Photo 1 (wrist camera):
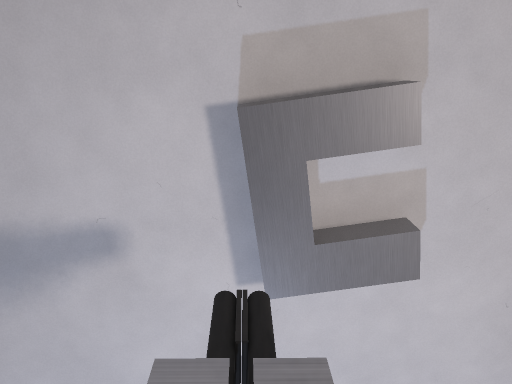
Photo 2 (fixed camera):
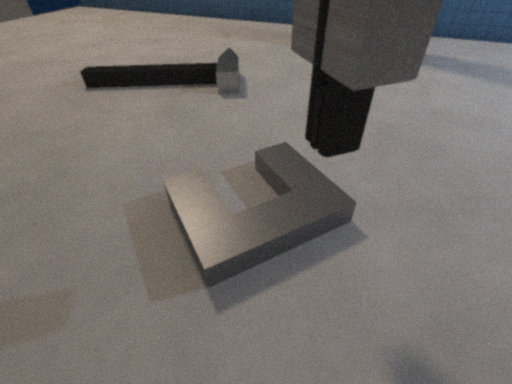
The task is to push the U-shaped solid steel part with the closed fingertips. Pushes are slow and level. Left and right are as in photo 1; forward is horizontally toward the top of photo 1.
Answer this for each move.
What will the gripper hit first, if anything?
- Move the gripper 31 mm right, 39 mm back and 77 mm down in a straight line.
The U-shaped solid steel part
